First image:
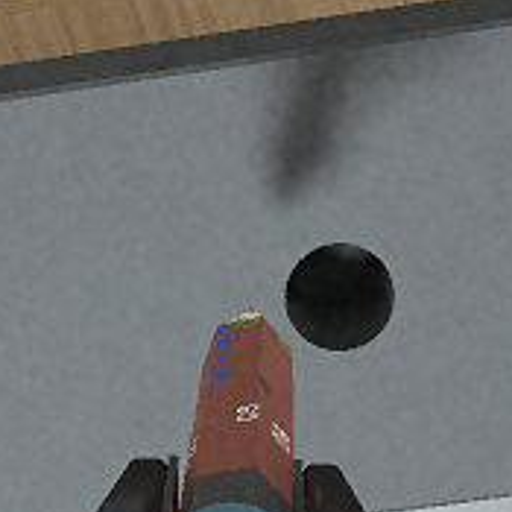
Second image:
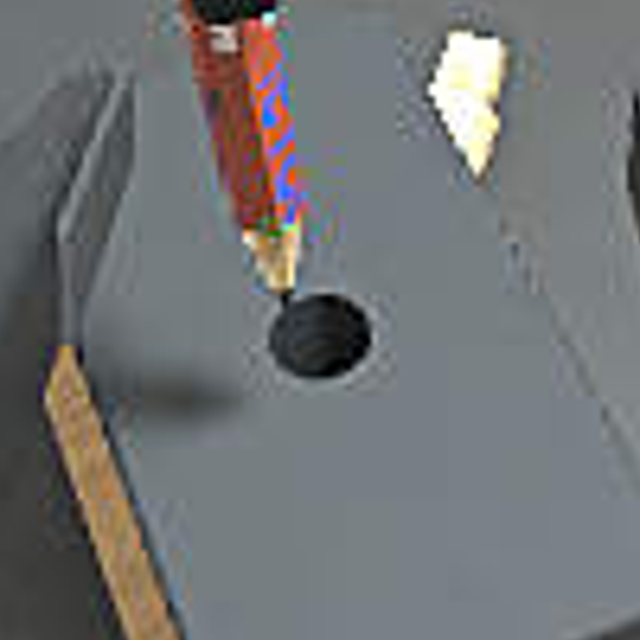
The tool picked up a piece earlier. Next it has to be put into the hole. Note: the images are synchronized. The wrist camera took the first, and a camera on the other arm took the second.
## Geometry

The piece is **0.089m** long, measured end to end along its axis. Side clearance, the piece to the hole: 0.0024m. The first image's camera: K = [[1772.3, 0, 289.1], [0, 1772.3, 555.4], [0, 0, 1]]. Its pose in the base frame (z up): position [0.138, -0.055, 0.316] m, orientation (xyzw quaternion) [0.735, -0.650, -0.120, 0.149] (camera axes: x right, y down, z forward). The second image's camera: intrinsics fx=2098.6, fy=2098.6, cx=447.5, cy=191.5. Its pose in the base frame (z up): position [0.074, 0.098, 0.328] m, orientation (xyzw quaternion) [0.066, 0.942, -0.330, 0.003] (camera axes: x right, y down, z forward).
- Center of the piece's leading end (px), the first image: x=251, y=313
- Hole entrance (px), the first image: x=339, y=297
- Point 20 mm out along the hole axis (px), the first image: x=346, y=336
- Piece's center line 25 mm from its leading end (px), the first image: x=247, y=368
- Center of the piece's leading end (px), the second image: x=287, y=305
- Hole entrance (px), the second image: x=320, y=336
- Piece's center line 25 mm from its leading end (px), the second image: x=262, y=186
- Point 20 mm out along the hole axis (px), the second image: x=305, y=251
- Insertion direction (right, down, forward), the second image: [0.05, 0.62, 0.78]
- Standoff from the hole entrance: 25 mm
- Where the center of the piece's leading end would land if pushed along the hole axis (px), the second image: x=307, y=411
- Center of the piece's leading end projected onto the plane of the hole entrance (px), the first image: x=251, y=265

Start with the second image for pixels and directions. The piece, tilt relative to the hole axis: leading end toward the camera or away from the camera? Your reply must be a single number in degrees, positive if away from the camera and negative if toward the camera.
1

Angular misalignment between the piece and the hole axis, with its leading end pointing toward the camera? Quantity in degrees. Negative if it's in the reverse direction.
-1

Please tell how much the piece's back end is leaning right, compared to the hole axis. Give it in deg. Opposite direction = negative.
-1

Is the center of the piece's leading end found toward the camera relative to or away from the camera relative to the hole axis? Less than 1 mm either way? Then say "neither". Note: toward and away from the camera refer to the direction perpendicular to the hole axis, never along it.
Toward

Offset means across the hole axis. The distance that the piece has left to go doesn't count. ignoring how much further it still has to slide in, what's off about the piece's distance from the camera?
it's too close

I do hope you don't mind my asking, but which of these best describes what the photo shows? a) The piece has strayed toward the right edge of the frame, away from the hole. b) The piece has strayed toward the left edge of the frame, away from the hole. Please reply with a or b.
b

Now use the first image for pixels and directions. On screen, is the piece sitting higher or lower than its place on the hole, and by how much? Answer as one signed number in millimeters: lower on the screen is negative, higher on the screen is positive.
+4 mm

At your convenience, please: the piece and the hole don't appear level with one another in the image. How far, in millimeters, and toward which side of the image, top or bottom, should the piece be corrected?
Toward the bottom, 4 mm
